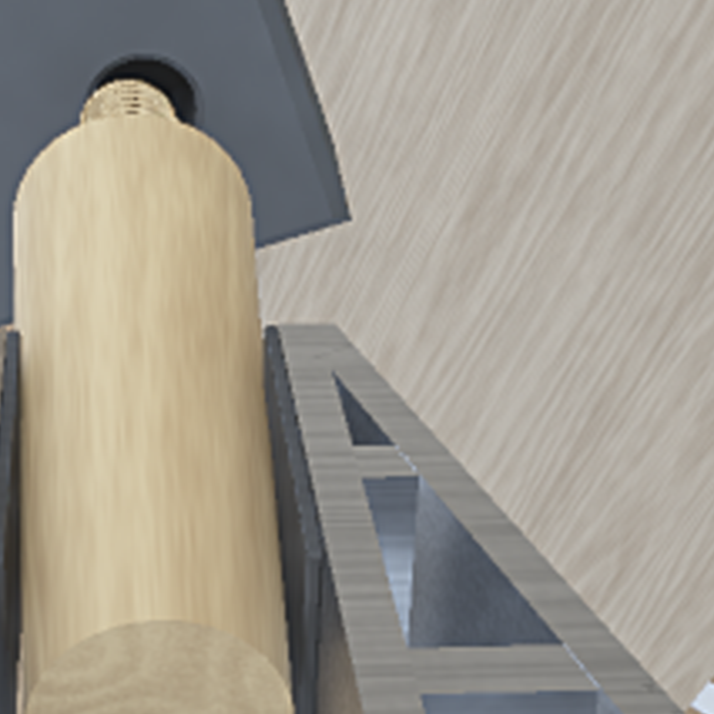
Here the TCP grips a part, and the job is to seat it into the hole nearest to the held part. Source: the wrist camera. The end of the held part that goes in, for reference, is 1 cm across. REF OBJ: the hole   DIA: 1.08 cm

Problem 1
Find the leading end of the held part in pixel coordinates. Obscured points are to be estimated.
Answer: (127, 122)
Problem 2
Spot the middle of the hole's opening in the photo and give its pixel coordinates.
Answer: (144, 111)
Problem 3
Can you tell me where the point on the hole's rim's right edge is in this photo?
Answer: (196, 117)
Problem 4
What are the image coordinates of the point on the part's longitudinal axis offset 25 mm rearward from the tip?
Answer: (134, 249)
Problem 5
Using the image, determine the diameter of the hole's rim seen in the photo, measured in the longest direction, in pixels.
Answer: 105
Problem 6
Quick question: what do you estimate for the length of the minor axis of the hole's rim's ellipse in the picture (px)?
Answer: 99
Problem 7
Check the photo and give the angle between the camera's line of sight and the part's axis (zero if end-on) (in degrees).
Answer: 26
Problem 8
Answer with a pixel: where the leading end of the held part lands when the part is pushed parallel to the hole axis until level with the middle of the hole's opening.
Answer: (128, 118)
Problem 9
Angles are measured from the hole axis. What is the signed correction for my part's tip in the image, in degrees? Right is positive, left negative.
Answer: 4°
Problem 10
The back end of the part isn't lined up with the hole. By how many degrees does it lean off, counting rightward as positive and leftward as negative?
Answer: +4°
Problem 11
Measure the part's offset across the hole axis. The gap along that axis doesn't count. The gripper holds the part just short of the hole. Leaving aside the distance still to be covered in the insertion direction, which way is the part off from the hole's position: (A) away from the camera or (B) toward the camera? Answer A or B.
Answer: A
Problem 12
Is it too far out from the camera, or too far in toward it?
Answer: Too far out from the camera, 1.0 mm.
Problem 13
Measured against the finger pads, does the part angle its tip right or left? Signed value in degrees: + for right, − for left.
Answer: 0
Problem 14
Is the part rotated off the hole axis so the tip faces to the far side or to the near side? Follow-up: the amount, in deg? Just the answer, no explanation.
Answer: 5 degrees to the near side
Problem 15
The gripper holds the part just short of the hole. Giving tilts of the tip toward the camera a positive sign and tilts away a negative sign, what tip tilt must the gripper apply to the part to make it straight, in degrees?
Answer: -5°
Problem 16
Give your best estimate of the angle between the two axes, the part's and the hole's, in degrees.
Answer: 7
